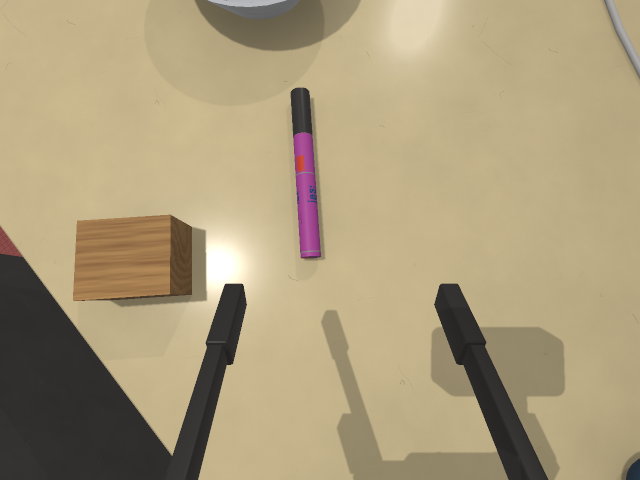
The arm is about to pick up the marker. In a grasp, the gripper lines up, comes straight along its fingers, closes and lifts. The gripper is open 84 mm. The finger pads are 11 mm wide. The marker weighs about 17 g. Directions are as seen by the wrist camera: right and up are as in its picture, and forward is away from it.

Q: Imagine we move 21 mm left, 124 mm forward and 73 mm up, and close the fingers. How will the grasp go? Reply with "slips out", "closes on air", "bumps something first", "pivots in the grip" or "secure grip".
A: secure grip

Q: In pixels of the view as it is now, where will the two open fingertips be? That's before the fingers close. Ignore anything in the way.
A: (253, 178) and (358, 178)

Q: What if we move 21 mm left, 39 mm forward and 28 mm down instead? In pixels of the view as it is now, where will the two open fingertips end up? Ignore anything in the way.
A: (223, 333) and (375, 333)

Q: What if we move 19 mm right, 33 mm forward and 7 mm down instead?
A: (295, 297) and (451, 297)

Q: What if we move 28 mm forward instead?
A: (256, 285) and (417, 286)

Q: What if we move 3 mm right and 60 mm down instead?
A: (253, 431) and (444, 431)

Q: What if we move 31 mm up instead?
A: (245, 223) and (436, 223)

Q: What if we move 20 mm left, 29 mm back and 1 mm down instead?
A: (170, 309) and (406, 309)

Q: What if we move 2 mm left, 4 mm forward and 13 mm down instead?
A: (241, 323) and (428, 323)

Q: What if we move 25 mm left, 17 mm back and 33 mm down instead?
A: (172, 385) and (388, 385)
